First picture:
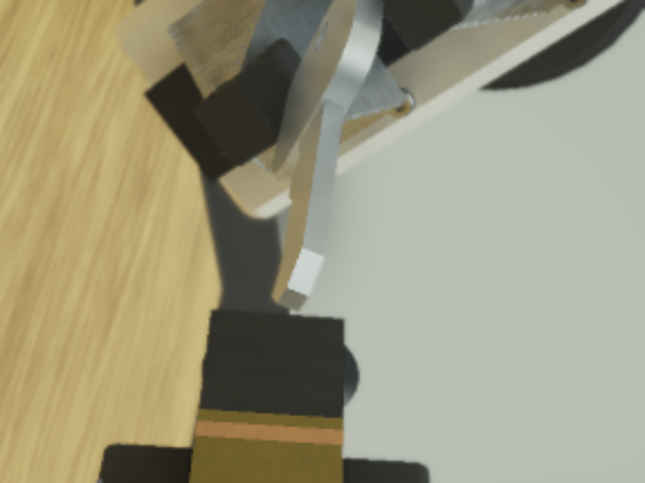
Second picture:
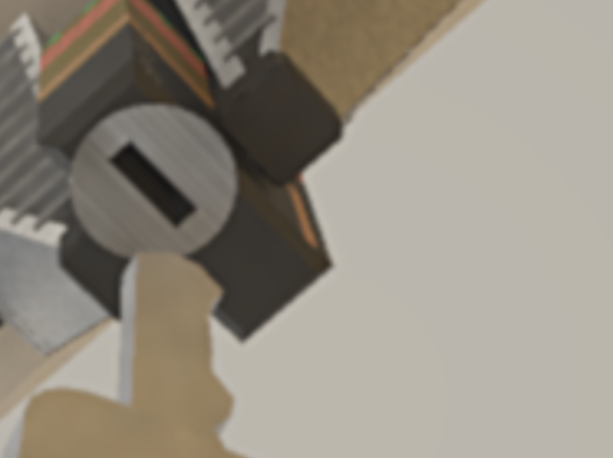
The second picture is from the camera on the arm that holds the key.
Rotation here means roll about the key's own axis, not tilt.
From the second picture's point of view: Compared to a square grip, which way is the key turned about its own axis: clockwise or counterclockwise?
clockwise
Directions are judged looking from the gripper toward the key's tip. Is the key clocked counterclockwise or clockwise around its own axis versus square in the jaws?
clockwise
